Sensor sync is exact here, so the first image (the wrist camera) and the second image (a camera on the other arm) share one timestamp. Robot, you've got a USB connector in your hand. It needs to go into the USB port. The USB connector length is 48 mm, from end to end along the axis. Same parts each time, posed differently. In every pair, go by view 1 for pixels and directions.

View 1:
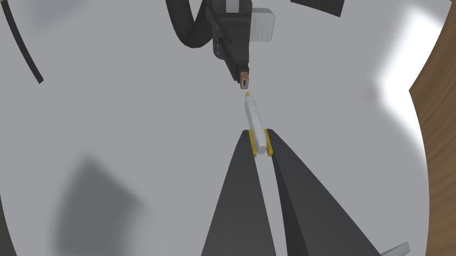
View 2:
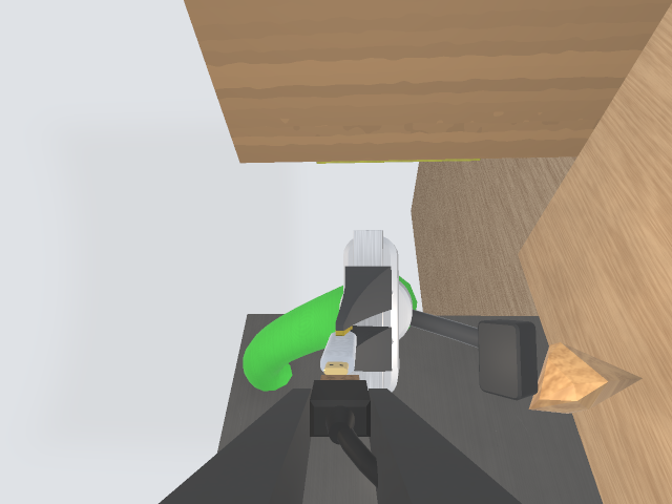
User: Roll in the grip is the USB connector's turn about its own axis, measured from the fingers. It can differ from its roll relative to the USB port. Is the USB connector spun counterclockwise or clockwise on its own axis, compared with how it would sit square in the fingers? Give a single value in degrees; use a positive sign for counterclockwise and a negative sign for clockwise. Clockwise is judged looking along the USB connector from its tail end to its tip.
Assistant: 0.2
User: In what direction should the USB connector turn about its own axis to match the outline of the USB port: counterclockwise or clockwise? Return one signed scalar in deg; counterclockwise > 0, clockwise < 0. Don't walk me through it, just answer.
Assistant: 0.0
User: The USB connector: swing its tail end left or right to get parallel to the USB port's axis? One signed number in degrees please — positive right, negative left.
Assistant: -2.9
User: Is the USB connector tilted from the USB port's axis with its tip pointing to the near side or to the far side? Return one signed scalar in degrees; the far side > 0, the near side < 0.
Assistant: 3.4
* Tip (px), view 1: (247, 95)
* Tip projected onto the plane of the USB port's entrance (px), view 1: (244, 85)
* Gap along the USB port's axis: 12 mm

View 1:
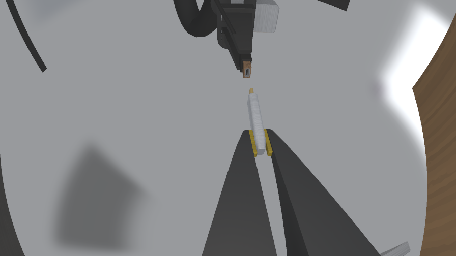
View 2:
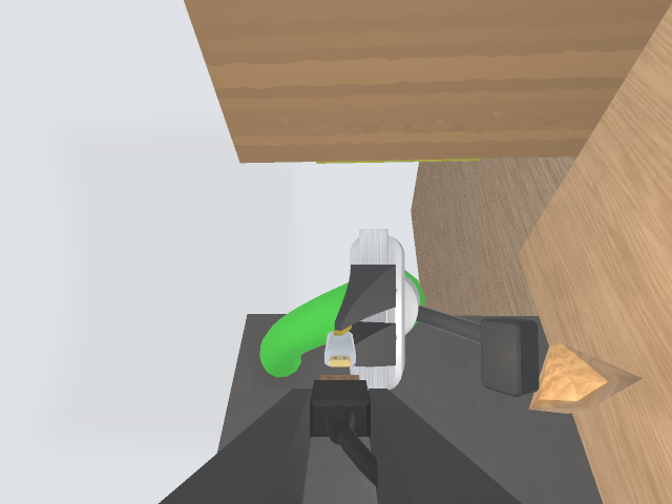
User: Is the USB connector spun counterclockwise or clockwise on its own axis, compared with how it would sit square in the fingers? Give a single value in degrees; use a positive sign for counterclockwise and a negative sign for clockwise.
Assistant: 0.0
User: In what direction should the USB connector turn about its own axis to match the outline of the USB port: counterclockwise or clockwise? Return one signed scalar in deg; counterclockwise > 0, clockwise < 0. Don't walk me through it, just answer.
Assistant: 0.0
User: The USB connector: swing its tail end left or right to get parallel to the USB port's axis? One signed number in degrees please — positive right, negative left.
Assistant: 0.0
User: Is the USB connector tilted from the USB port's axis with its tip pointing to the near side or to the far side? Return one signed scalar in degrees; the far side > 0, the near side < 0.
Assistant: 0.0
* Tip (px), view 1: (250, 91)
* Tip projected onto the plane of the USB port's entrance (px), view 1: (247, 72)
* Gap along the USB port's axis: 21 mm

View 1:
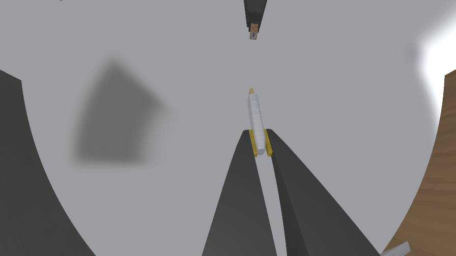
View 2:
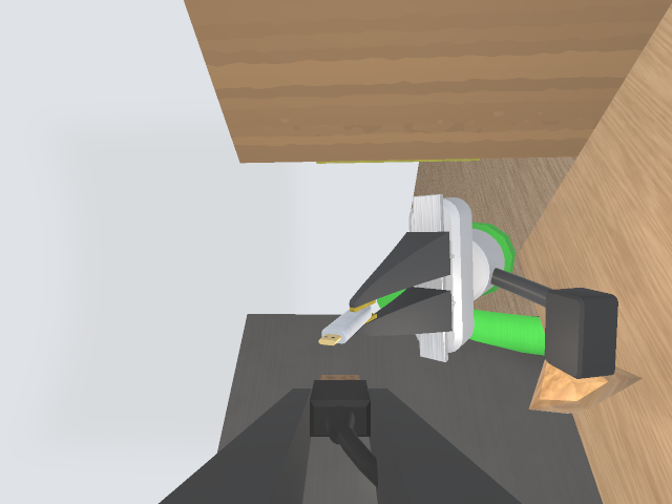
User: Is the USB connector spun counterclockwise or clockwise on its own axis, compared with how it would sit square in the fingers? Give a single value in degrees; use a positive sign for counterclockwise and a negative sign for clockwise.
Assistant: 0.0
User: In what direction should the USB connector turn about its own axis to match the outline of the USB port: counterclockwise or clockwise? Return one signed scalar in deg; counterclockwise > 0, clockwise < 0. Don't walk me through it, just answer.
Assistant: 2.7
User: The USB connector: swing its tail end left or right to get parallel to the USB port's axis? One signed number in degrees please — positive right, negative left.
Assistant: -11.3
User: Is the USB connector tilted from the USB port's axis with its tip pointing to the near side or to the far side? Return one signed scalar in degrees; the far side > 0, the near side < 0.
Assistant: 24.3
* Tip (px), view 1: (250, 91)
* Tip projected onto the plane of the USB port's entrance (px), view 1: (255, 39)
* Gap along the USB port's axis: 46 mm

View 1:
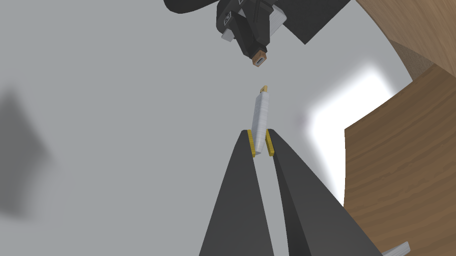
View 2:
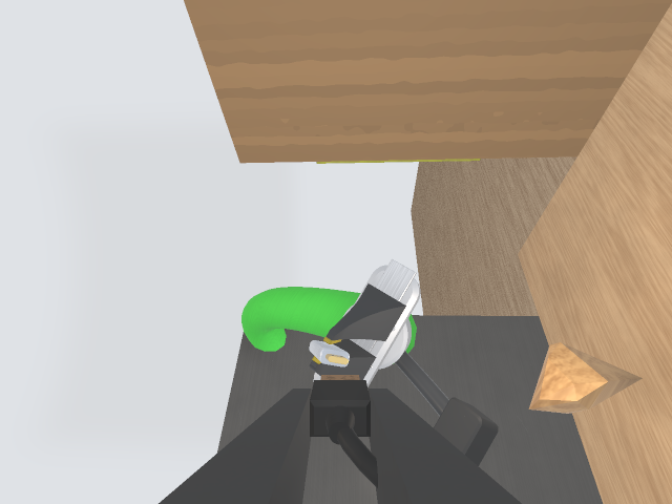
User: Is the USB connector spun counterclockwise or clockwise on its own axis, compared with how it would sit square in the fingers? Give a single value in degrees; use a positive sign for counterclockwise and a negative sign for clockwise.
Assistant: -17.1
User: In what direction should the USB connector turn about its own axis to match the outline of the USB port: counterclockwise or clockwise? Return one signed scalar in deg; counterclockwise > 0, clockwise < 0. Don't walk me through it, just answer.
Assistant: -12.0
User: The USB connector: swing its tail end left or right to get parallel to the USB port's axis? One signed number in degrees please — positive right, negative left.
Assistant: 14.0
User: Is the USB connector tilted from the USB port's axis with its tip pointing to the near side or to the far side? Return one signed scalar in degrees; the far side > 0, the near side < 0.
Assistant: -3.0
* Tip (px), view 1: (263, 88)
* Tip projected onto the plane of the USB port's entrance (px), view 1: (258, 61)
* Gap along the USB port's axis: 30 mm

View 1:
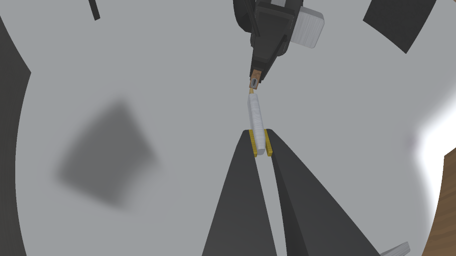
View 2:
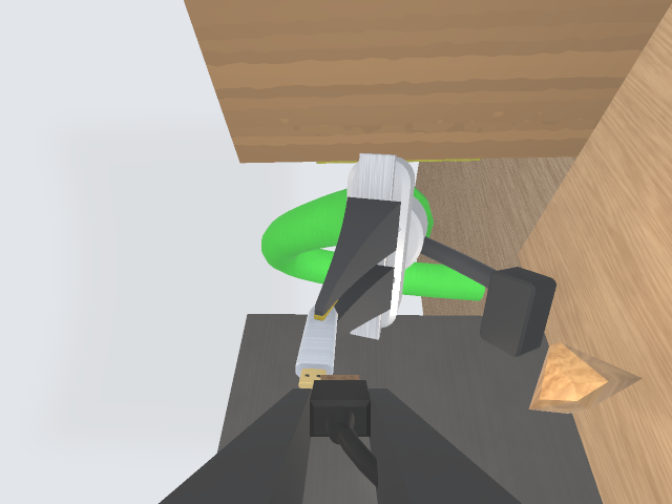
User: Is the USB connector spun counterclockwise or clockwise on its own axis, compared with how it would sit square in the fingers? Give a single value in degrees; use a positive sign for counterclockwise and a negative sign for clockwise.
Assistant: 0.0
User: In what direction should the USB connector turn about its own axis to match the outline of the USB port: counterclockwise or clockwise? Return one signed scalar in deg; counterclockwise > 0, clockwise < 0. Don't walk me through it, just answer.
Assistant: -2.3
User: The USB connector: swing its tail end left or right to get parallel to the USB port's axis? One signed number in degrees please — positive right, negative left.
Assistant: -21.1
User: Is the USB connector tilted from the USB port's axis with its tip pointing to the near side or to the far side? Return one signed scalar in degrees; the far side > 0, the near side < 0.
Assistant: 3.8
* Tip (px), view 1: (250, 91)
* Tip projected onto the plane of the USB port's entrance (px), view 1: (251, 91)
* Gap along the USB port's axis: 1 mm
